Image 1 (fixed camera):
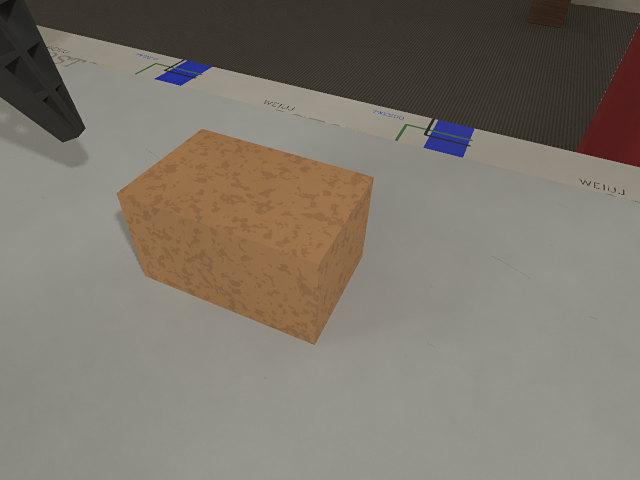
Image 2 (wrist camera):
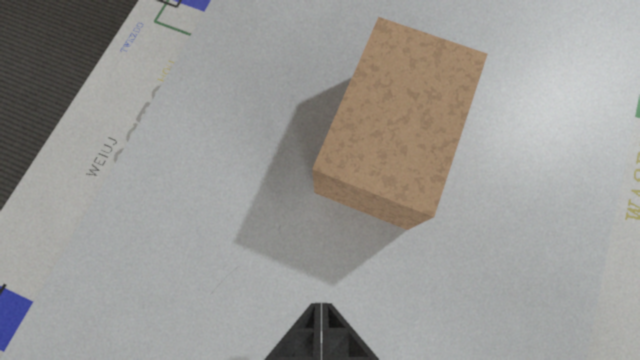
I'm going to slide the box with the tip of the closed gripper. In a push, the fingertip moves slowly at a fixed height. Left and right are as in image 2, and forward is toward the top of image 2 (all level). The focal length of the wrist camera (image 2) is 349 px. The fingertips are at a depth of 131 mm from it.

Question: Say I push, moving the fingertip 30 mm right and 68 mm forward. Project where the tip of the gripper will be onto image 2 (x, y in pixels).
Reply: (390, 143)

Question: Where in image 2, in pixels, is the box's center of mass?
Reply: (393, 129)

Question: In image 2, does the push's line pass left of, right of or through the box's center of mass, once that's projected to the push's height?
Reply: Through it

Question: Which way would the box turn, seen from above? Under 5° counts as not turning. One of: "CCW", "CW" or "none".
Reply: none

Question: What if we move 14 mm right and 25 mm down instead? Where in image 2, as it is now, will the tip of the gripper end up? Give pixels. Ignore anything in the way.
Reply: (352, 307)
